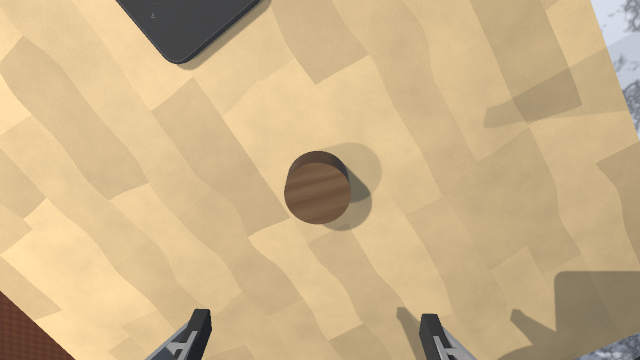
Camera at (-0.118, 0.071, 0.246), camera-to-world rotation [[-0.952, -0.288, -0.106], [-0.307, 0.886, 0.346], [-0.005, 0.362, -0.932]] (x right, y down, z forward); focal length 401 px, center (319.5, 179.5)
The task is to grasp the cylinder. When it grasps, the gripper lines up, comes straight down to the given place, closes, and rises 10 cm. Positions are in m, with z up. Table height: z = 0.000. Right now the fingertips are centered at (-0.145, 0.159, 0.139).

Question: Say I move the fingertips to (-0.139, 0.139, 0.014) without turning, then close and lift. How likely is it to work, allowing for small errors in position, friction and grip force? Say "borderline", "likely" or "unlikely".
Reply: unlikely

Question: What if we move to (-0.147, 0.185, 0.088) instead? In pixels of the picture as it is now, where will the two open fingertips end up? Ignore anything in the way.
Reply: (233, 289) and (378, 292)

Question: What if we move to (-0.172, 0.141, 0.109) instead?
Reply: (310, 249) and (486, 253)
